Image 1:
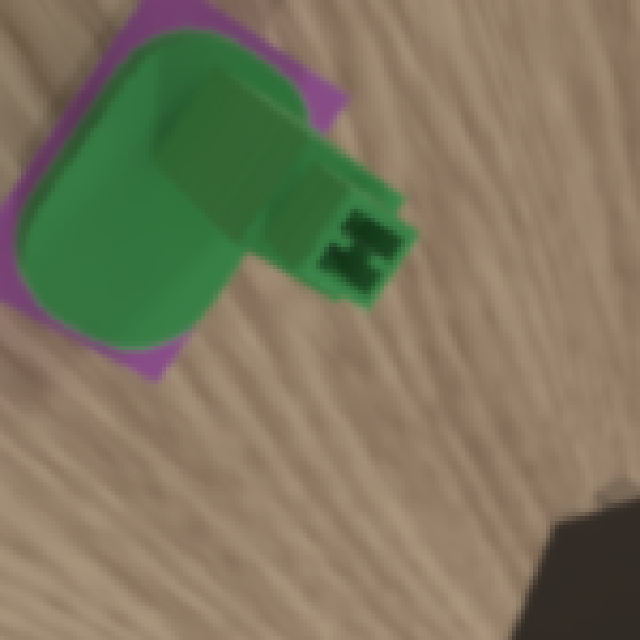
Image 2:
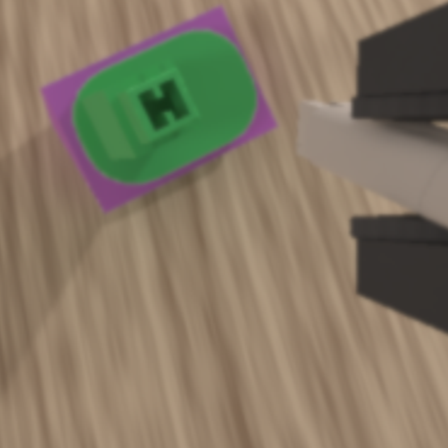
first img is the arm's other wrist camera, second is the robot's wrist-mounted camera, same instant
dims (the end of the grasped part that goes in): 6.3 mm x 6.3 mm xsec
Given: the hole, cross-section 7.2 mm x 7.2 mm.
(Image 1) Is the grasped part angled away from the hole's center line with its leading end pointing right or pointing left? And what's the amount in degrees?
Can't tell exactly from this view: probably between 8 degrees left and 27 degrees right. I'd look again from closer, or from another side.
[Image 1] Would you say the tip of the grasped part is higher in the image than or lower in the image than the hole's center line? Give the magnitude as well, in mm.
2.8 mm higher
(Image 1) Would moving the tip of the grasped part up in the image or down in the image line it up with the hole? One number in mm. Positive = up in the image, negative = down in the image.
-2.8
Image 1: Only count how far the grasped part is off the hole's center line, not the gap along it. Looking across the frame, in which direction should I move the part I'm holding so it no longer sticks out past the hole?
To the right.
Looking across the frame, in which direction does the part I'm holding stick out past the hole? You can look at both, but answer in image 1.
To the left.
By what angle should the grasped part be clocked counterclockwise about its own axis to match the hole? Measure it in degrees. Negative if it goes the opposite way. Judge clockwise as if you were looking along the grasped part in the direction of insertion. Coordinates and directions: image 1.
27
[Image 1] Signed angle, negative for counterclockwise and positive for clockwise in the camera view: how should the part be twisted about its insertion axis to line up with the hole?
-27°
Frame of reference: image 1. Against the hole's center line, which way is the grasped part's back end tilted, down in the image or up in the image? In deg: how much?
Hard to tell from this view: probably between 35 degrees up and 1 degree up. I'd look again from closer, or from another side.
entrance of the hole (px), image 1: [360, 252]
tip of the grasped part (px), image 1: [596, 522]
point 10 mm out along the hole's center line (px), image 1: [397, 284]
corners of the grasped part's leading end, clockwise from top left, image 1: [560, 515], [607, 483], [632, 528], [585, 560]
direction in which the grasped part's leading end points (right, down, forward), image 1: [-0.34, -0.15, 0.93]
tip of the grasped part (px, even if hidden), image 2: [315, 125]
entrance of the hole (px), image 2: [164, 104]
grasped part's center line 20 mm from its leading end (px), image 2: [387, 152]
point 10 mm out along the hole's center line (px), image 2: [175, 101]
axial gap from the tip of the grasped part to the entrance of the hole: 66.2 mm
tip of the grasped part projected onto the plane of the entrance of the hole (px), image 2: [196, 138]
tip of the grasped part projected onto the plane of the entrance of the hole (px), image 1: [287, 239]
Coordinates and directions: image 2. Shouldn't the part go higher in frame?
Yes
